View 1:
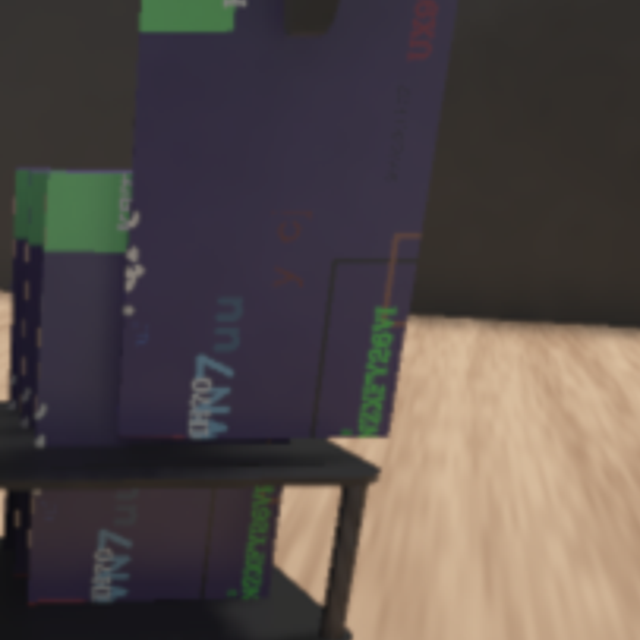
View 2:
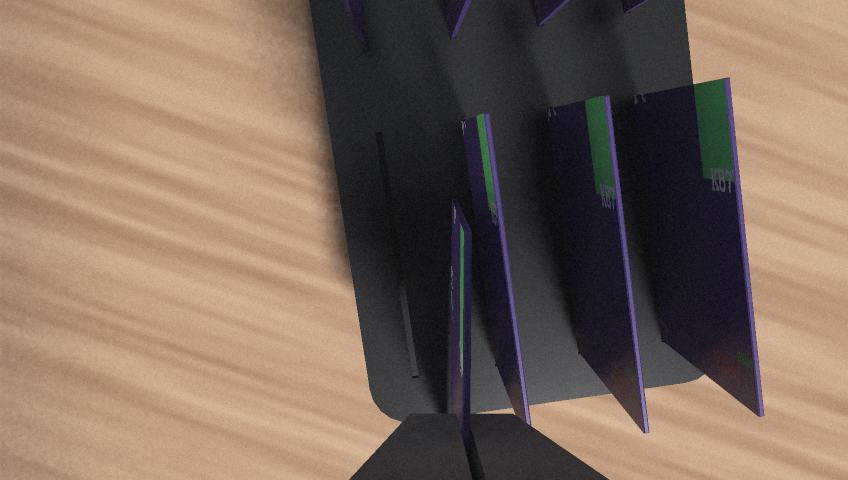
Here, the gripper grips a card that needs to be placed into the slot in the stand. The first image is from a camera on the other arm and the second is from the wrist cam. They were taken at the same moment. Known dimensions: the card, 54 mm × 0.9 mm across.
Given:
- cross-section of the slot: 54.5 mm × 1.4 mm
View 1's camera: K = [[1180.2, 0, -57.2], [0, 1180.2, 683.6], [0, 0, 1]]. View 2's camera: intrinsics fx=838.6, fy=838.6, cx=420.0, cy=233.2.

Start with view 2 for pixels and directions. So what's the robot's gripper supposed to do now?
Roll the card 8 degrees counterclockwise, as seen from its tail end. Shift the card 12 mm left and 14 mm up in the image. Then push it straight in.
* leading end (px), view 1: (252, 437)
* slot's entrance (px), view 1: (189, 465)
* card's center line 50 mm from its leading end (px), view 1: (280, 166)
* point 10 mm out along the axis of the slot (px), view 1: (194, 413)
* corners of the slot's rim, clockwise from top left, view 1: (54, 466), (319, 463), (322, 465), (55, 467)
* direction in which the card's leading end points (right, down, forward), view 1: [0.01, 0.90, 0.44]
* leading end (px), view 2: (453, 323)
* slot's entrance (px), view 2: (397, 257)
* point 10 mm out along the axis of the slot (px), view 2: (396, 263)
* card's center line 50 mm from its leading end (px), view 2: (458, 384)
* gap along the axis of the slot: 3 mm
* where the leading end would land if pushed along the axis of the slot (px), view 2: (452, 320)
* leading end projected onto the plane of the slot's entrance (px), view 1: (250, 453)
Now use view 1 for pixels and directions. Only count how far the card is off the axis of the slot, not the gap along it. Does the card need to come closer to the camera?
Yes.
